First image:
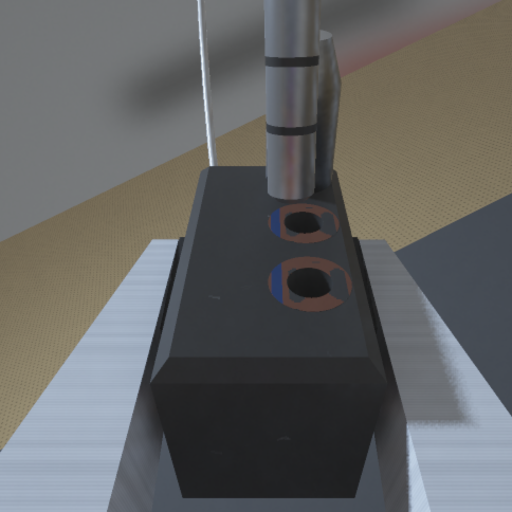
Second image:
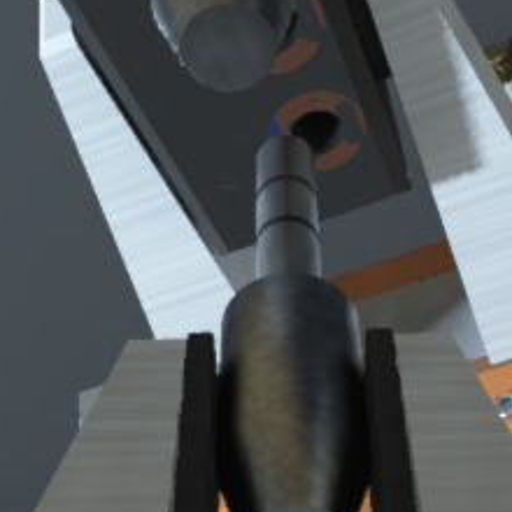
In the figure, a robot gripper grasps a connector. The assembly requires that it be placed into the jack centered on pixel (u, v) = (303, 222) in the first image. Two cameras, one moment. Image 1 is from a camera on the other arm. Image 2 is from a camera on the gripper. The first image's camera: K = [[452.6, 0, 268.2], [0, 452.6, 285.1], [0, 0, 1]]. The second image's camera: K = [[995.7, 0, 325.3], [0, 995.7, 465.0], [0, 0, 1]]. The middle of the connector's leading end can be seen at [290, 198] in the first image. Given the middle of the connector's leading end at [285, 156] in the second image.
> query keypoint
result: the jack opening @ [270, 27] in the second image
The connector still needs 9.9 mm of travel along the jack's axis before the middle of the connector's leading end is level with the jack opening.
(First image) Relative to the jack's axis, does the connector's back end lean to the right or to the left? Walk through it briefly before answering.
Leading end at [290, 198]
20 mm back along its center line: [292, 30]
If it were straight, that would be at [296, 35]
The difference has a component of 5.6 px to the left
At about 8.99 px/mm, that's 5.6 / 8.99 = 0.6 mm
Its back end leans asin(0.6 / 20) = 2° that way, so its leading end points to the right
So: left
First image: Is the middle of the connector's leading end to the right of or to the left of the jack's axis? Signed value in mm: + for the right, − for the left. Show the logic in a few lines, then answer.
Leading end at [290, 198], jack at [303, 222]
Gap along the axis ≈ 9.9 mm
Pushed straight in, it lands at [288, 255]
Its miss has a component of 13.2 px to the left
Scale that way ≈ 6.3 px/mm
Offset = 13.2 / 6.3 = 2.1 mm
So: -2.1
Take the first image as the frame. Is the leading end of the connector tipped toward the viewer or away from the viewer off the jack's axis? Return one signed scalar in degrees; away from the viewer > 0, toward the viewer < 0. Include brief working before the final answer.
If it were straight, the connector would be seen about 60° from end-on
It's seen about 70° from end-on
Its back end leans 70 - 60 = 10° away from the viewer, so its leading end points toward the viewer
So: -10
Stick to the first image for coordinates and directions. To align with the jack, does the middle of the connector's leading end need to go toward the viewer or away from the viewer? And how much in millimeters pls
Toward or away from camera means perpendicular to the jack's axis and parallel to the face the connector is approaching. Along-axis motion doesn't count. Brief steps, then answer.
The first image: leading end at [290, 198], jack at [303, 222]
The second image: leading end at [285, 156], jack at [270, 27]
Let g be the gap along the axis, d the offset away from the first image's camera, and s the offset to the right in the first image
s ≈ -2.1 mm
In the first image it looks 3.2 mm out along the axis: 0.84 g + 0.55 d + 0.01 s = 3.2
In the second image it looks 13.3 mm out along the axis: 0.55 g - 0.82 d - 0.14 s = 13.3
Solving: g = 9.9 mm, d = -9.2 mm
So: away, 9.2 mm
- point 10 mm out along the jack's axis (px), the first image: [306, 167]
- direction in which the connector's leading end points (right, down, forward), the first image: [0.02, 0.86, 0.51]
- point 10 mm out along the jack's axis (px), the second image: [279, 84]
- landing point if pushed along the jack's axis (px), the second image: [277, 100]
